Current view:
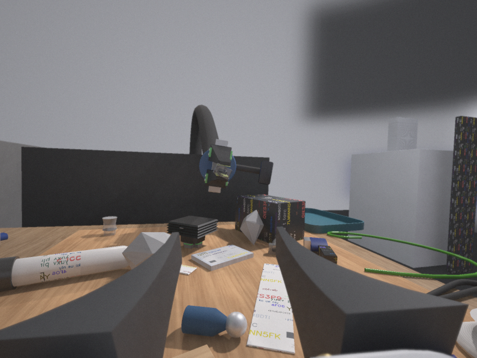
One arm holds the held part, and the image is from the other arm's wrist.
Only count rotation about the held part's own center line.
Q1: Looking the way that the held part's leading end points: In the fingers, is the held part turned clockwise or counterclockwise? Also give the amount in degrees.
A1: Counterclockwise, 18°
